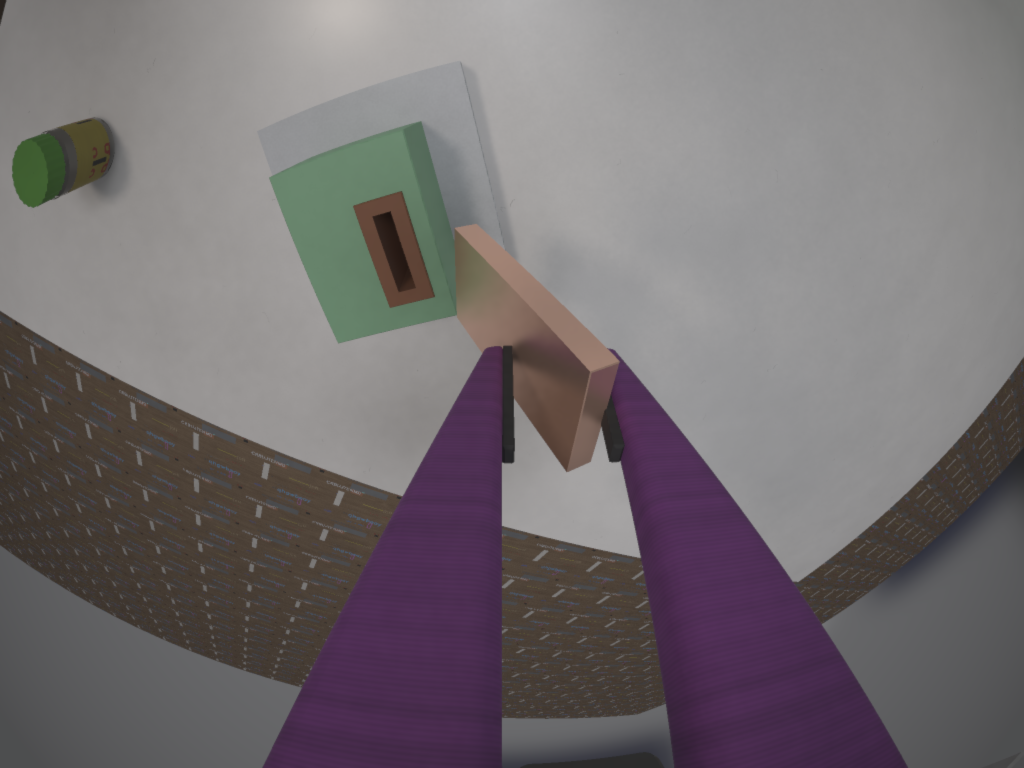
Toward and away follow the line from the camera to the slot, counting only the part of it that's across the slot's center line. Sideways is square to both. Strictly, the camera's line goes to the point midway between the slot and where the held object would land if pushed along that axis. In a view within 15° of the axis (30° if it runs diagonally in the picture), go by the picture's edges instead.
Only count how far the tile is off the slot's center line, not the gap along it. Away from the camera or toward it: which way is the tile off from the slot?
toward

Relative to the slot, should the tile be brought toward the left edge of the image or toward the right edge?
It should be brought toward the left edge.

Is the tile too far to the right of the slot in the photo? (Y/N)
Y

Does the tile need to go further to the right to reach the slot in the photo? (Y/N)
N

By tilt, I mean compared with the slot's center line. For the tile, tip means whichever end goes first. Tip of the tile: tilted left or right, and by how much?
Left by 25°

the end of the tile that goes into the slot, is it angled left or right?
left

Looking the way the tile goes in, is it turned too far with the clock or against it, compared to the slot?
With it

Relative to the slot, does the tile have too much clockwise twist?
Yes.
